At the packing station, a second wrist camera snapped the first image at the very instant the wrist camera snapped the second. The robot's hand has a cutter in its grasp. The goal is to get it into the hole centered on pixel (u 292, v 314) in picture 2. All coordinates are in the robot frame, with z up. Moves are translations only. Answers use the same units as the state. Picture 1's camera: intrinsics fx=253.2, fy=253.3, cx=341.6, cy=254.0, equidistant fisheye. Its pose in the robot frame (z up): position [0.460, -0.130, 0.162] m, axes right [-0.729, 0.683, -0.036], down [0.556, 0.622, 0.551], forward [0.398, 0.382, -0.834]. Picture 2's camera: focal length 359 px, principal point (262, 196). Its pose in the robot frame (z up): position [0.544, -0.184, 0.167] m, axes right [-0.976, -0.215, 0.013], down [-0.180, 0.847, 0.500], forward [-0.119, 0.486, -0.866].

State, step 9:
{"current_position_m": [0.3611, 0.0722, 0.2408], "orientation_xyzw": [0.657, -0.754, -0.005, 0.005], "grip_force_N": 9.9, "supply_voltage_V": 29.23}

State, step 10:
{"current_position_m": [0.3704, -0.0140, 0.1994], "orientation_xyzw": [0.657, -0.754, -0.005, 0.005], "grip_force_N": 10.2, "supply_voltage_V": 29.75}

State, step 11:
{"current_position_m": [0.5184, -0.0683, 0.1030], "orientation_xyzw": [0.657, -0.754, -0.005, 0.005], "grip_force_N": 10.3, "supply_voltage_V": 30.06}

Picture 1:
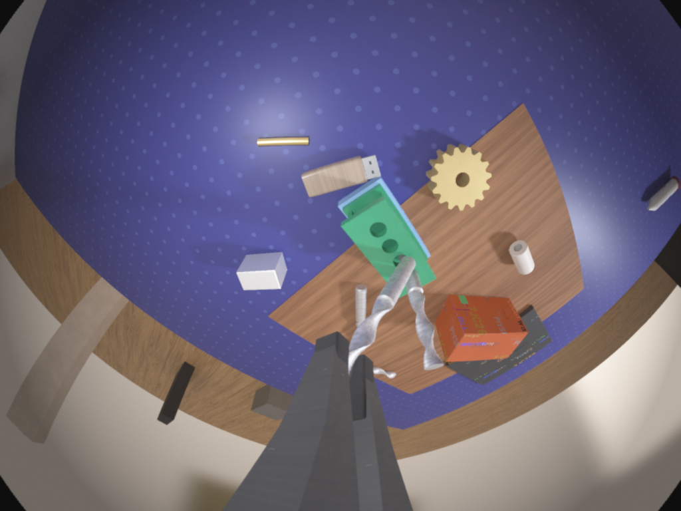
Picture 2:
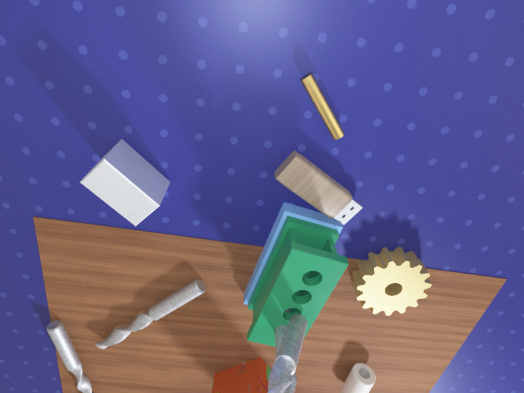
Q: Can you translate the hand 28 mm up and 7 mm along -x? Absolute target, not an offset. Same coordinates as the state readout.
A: [0.5114, -0.0683, 0.1310]
